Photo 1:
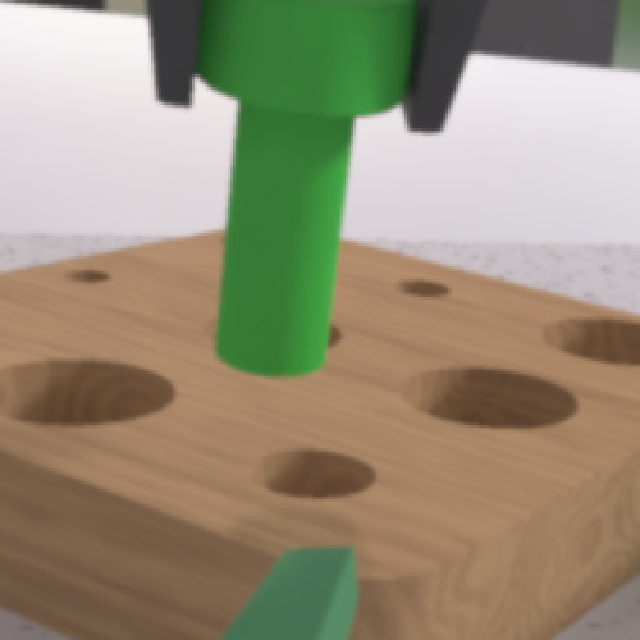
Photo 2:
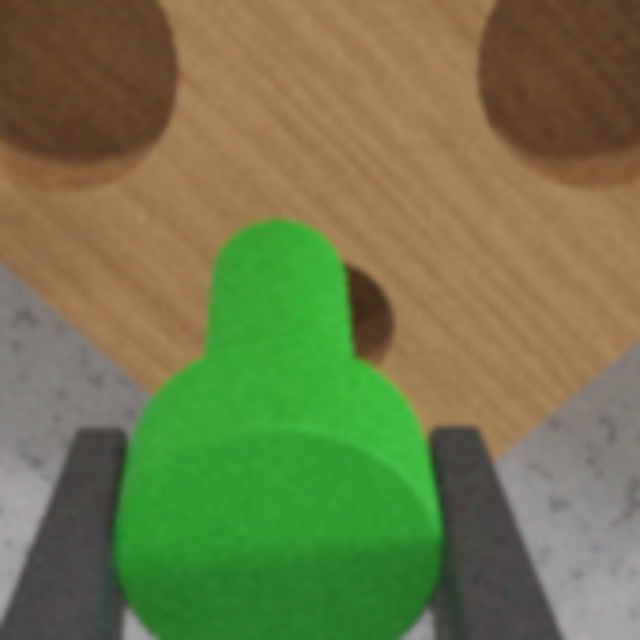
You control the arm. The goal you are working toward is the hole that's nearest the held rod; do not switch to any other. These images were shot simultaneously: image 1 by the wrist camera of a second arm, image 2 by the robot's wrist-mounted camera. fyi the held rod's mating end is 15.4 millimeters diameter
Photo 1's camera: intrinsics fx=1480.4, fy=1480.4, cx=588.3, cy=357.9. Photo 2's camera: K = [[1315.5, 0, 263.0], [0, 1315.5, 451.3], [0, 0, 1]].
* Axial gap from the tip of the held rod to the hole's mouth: 13.9 mm
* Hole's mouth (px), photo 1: (312, 473)
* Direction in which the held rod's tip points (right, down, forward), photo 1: [-0.19, 0.89, 0.41]
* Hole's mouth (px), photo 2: (326, 326)
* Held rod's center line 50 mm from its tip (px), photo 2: (278, 544)
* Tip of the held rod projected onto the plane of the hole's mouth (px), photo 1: (265, 444)
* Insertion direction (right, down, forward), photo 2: [0.05, -0.43, 0.90]

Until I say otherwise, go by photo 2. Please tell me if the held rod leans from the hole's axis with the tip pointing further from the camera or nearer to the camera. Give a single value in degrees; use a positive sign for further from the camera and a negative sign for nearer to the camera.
-8

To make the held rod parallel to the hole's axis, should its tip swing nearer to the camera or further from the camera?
Further
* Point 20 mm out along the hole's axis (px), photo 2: (325, 385)
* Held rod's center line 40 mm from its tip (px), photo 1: (300, 76)
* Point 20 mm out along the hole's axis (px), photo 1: (321, 335)

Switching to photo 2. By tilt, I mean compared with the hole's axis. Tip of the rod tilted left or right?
Left
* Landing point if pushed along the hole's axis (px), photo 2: (281, 246)

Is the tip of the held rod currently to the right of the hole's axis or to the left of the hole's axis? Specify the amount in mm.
Left, 6.2 mm

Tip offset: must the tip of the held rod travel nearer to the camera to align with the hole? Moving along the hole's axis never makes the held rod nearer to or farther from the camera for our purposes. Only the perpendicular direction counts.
No
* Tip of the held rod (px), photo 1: (270, 353)
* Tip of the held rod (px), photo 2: (277, 281)

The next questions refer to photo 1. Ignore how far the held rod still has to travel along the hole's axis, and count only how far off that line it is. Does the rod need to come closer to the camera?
Yes.

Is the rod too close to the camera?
No.
